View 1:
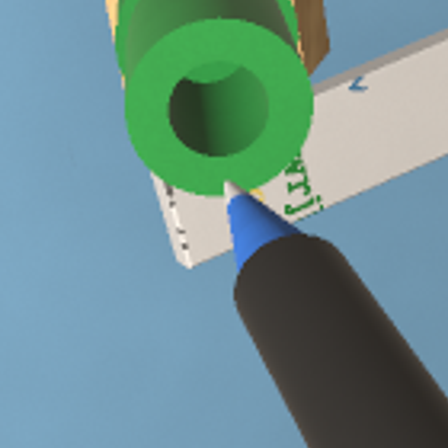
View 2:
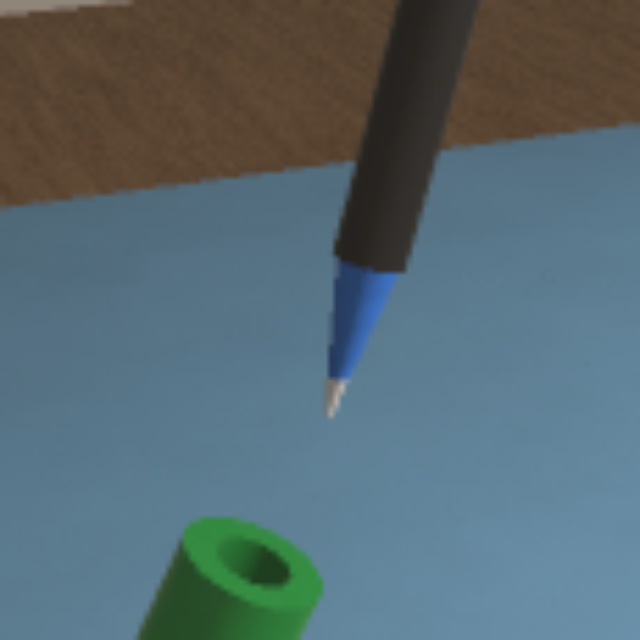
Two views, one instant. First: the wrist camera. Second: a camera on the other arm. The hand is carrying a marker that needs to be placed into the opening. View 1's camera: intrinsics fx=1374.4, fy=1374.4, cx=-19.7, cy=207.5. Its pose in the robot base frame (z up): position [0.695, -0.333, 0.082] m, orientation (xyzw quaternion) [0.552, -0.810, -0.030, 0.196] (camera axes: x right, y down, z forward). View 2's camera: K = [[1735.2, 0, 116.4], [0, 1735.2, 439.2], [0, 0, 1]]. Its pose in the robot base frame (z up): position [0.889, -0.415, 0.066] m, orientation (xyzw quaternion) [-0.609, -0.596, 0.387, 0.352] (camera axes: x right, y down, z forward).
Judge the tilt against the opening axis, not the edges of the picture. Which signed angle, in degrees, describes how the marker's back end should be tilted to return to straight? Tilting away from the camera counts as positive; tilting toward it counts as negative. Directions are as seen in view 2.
-2°
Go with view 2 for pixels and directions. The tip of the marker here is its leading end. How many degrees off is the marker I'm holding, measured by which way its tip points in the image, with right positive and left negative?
10°
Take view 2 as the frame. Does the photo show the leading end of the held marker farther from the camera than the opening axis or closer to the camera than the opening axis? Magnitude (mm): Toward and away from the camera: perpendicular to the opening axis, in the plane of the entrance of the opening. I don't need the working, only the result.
0.5 mm closer
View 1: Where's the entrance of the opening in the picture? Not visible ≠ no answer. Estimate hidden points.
(218, 109)
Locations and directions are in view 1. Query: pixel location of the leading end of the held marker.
(228, 184)
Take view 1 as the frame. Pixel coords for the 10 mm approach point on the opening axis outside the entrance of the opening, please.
(222, 132)
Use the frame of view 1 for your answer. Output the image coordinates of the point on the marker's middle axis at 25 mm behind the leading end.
(285, 277)
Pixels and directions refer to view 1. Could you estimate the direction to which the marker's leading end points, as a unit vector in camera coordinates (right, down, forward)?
[-0.07, -0.40, 0.91]
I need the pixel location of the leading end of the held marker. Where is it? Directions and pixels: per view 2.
(327, 414)
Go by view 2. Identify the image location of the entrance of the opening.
(253, 561)
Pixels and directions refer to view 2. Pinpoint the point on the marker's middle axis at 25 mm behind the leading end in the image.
(365, 274)
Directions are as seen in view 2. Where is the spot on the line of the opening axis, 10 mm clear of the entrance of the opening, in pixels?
(275, 516)
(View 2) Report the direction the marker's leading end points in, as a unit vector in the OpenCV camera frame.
[-0.19, 0.90, 0.40]
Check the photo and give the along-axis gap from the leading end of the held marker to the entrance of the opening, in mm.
31.5
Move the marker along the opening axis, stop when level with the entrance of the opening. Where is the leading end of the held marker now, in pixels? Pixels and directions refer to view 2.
(255, 564)
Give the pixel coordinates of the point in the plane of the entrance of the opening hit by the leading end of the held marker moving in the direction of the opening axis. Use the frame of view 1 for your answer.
(215, 106)
